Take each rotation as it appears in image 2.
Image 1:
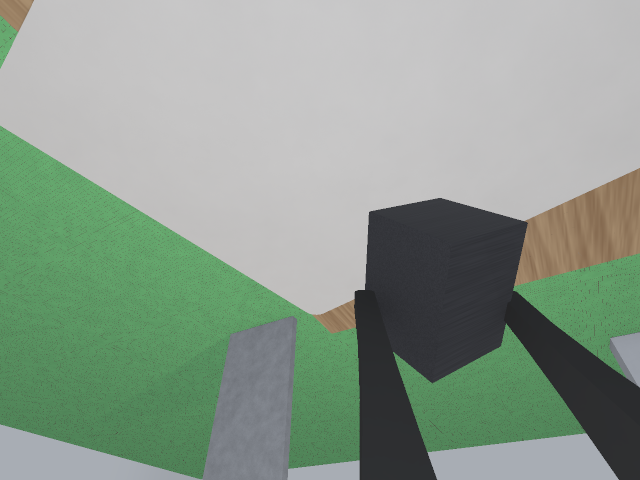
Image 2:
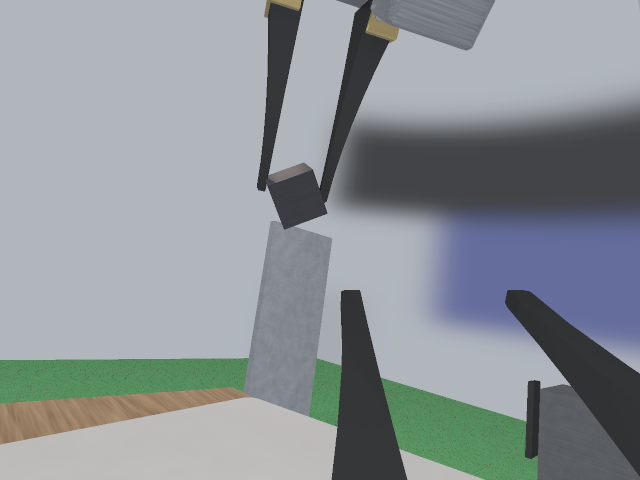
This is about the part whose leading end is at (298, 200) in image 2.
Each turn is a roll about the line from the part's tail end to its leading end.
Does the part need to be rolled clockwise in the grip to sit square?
Yes

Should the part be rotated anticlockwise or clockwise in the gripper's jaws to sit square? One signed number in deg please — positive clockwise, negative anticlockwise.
32
